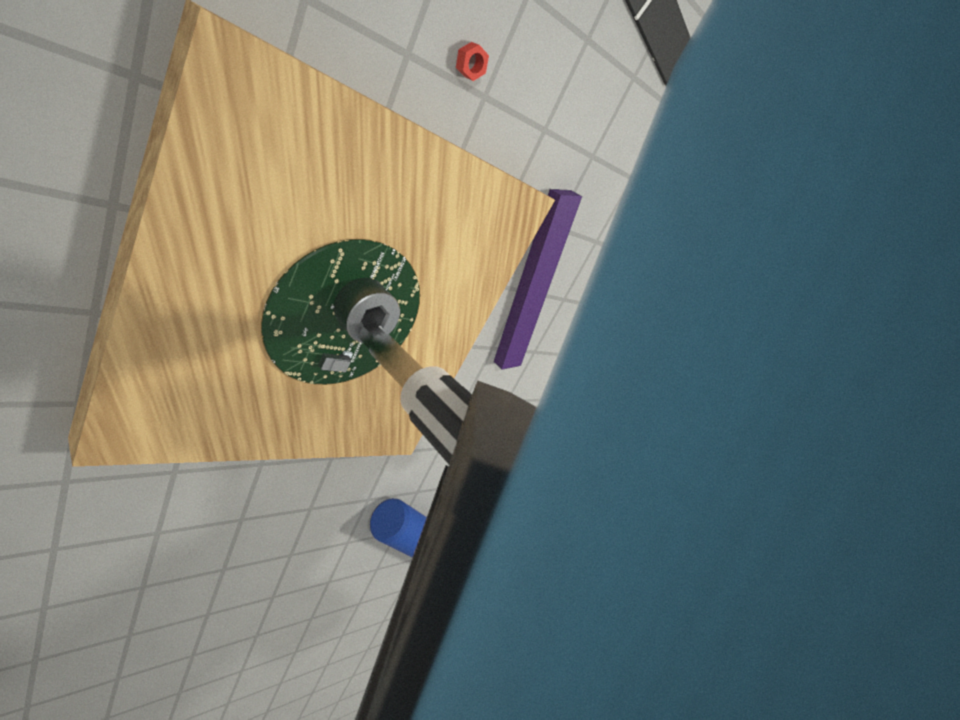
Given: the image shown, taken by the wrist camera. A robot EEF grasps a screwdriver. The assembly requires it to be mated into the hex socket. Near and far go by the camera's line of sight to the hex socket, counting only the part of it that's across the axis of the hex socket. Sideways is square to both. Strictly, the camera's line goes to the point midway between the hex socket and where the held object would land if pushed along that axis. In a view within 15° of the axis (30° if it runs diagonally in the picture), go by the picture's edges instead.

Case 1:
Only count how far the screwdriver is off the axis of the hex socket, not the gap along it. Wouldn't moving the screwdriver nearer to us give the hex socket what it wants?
Yes
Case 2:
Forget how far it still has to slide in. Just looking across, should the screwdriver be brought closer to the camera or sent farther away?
closer
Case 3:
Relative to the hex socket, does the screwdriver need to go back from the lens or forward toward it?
Forward toward the lens, 2.8 mm.
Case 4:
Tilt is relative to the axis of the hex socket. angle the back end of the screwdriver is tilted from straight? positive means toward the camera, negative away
+7°
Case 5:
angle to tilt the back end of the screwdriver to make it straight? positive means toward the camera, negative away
-7°
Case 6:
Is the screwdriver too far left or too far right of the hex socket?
left
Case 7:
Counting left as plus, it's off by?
4.6 mm
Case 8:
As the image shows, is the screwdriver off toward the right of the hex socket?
No
